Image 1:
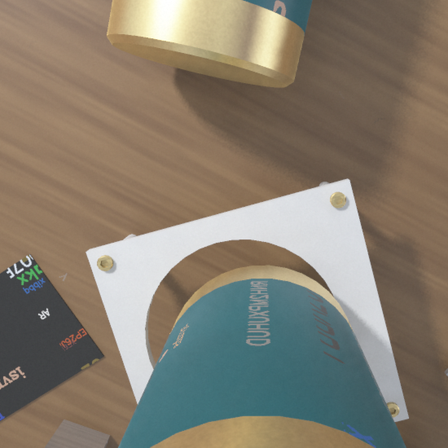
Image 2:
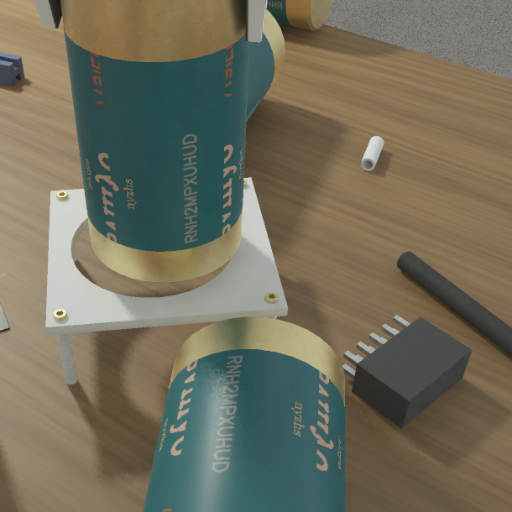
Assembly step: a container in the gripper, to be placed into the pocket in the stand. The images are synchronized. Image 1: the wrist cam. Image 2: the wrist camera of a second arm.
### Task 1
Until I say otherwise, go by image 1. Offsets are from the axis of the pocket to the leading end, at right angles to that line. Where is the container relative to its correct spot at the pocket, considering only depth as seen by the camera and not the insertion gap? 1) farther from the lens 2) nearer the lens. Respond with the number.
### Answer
1
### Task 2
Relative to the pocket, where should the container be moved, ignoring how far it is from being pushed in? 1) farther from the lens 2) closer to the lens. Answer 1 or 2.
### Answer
2
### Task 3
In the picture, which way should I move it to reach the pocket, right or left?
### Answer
left
